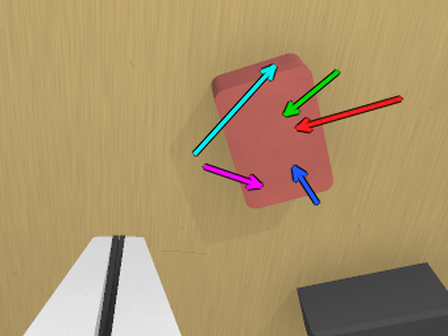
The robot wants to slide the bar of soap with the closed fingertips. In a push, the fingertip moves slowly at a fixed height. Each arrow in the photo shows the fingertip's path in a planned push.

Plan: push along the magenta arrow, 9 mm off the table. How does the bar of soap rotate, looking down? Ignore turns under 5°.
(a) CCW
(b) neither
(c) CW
a

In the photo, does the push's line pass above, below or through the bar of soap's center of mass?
Below it

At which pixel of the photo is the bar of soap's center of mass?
(272, 133)

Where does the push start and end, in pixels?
From (205, 166) to (259, 185)
